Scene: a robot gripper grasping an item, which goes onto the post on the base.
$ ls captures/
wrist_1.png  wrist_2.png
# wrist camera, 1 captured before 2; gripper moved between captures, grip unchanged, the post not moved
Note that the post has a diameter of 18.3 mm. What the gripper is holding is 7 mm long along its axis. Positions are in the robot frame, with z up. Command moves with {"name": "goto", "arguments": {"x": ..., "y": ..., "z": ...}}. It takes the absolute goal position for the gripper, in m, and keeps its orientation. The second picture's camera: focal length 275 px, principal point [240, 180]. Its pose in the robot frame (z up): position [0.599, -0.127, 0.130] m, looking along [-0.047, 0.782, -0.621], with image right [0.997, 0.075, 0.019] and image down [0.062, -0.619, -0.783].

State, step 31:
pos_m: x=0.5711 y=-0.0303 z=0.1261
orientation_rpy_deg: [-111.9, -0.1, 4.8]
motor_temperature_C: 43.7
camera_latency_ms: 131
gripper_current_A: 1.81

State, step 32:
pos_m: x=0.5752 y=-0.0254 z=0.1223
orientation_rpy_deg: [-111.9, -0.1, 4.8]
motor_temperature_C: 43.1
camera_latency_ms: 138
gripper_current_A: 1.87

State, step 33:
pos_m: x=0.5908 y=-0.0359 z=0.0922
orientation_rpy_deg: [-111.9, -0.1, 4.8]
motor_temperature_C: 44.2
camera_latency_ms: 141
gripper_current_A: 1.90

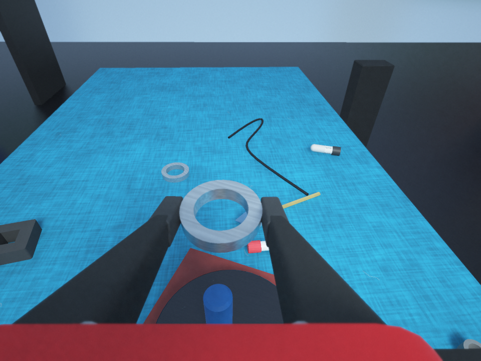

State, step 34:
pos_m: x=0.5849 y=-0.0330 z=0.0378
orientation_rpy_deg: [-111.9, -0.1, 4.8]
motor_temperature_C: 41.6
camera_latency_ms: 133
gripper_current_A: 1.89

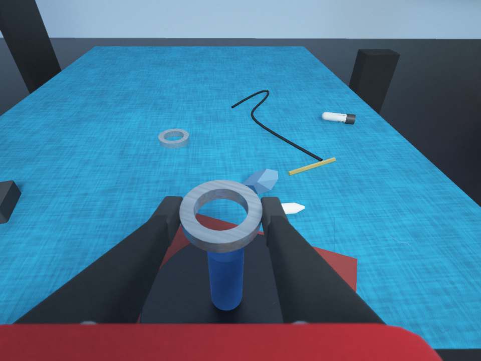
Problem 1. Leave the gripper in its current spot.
{"name": "goto", "arguments": {"x": 0.5849, "y": -0.0330, "z": 0.0378}}
